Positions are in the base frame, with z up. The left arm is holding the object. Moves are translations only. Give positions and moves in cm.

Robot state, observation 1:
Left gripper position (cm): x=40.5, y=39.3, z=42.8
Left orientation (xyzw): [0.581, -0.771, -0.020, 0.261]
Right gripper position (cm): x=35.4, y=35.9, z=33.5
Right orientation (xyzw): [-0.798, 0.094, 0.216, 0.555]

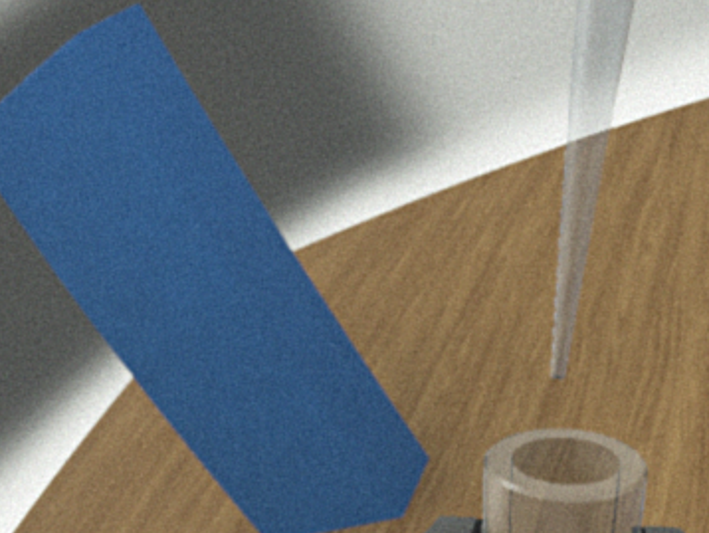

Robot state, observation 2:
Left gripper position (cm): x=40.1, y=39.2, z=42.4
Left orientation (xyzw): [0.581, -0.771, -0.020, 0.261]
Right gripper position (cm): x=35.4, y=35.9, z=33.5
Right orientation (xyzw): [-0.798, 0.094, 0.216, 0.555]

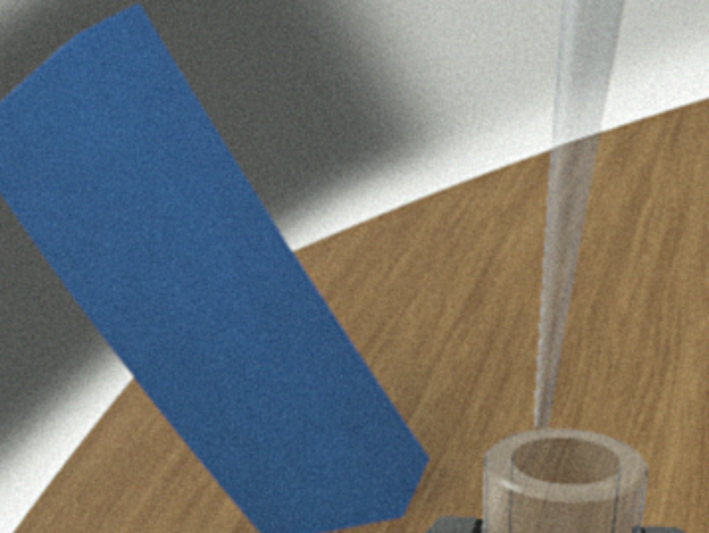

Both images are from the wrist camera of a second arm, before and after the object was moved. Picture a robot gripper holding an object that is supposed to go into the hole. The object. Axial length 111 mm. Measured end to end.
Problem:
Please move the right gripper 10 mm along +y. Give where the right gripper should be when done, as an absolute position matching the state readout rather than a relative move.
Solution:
x=35.4, y=36.9, z=33.5
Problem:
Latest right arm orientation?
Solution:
[-0.798, 0.094, 0.216, 0.555]
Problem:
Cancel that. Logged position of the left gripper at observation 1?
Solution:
x=40.5, y=39.3, z=42.8
